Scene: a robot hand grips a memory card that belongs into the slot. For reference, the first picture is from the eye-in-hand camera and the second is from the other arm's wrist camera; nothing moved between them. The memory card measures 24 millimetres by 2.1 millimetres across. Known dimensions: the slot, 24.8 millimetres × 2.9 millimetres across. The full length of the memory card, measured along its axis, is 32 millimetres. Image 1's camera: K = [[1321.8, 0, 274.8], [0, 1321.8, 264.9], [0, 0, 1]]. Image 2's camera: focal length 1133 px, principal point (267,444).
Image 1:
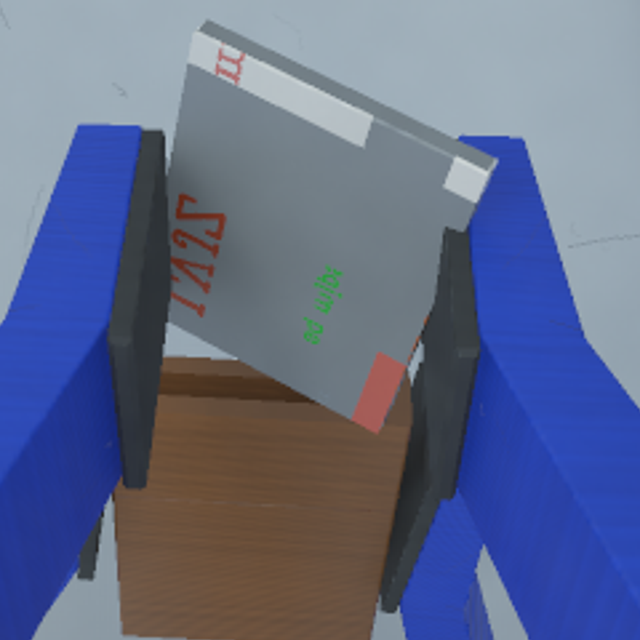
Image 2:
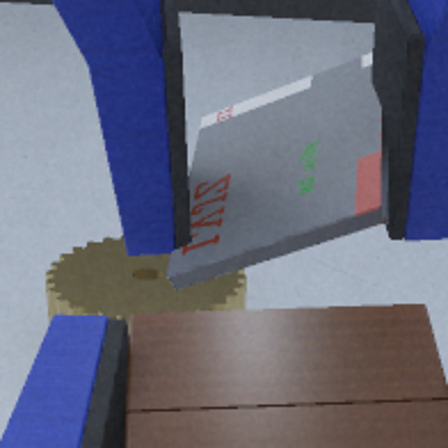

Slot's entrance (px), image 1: (260,389)
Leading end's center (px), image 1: (263,363)
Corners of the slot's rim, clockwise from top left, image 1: (134,370), (388,384), (389,407), (130,393)
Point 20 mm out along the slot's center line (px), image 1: (269,238)
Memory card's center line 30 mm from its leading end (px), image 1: (337,114)
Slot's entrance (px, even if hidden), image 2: (278,337)
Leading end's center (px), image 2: (273,251)
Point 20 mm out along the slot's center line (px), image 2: (265,225)
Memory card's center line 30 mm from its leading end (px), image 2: (292,98)
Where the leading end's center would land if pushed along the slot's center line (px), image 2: (279,302)
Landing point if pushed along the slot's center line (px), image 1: (259,424)
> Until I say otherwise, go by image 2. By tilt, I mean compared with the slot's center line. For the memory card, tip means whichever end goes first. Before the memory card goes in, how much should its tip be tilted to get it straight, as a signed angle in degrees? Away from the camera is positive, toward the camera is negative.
-2°
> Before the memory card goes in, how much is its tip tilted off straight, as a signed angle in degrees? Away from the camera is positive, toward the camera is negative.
+2°
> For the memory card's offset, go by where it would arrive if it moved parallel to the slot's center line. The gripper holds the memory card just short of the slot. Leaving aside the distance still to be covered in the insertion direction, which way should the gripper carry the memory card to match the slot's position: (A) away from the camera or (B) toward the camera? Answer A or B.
A
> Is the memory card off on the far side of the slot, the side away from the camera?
No
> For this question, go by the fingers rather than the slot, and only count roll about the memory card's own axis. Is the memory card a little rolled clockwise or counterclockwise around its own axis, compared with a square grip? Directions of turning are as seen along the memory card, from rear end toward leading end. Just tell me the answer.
Clockwise
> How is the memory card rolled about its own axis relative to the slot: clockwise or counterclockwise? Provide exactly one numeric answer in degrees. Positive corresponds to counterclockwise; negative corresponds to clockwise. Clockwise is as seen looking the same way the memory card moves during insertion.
-25
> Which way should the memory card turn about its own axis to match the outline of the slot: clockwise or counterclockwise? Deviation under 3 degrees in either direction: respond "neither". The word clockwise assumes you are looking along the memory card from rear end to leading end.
Counterclockwise
